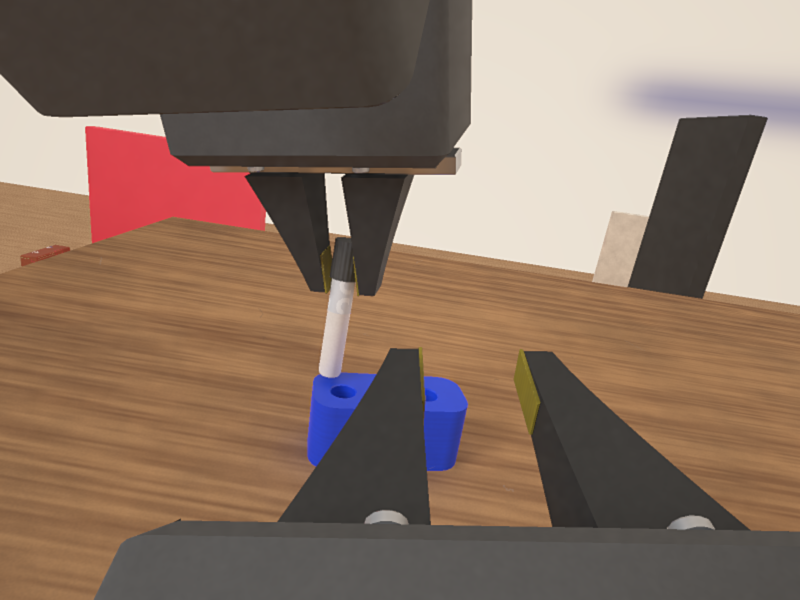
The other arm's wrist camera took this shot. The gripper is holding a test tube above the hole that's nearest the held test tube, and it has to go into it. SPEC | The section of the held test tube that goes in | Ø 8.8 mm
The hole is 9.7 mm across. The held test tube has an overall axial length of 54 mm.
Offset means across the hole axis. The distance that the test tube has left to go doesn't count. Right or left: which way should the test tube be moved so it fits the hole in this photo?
right
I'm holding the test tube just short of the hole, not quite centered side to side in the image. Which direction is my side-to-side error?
Leftward.
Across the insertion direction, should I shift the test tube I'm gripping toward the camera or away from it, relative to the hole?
I should shift it toward the camera.
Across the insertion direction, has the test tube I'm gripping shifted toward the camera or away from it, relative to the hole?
It has shifted away from the camera.
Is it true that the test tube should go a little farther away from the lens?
No
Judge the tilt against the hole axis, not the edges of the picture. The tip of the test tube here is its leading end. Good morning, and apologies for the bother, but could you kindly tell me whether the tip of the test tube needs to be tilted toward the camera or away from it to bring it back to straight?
Away
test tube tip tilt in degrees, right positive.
-2
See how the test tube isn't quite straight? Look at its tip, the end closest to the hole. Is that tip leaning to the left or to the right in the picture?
Left
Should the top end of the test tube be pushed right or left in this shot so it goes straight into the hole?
Left.
